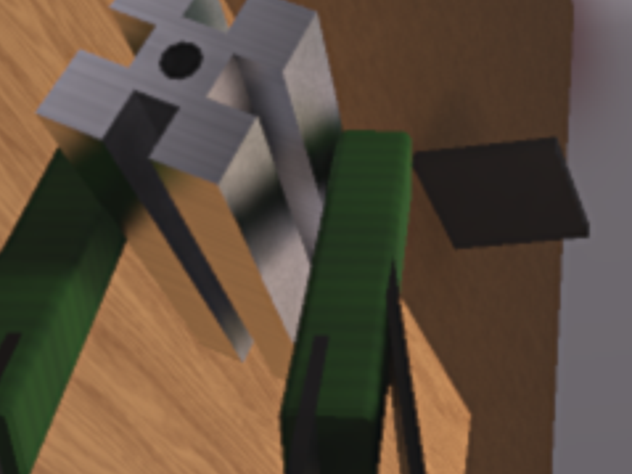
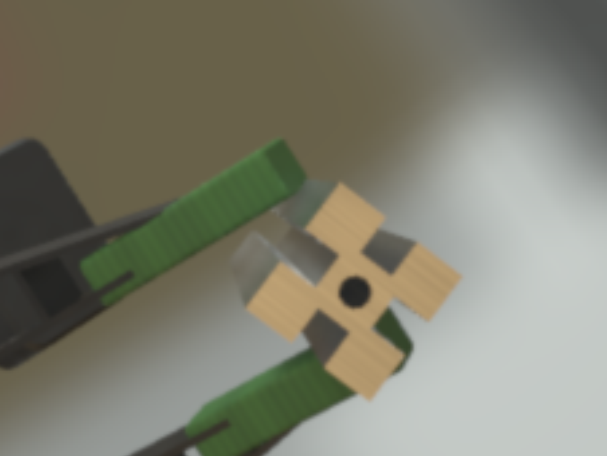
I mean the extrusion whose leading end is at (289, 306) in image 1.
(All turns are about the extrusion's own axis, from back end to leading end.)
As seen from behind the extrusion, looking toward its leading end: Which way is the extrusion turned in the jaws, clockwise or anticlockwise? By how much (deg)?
clockwise, 20 degrees

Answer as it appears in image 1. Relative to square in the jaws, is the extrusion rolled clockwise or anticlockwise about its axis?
clockwise

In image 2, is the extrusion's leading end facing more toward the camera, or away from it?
toward

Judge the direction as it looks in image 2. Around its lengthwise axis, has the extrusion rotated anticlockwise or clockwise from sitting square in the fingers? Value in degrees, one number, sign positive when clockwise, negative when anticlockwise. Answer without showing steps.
-20
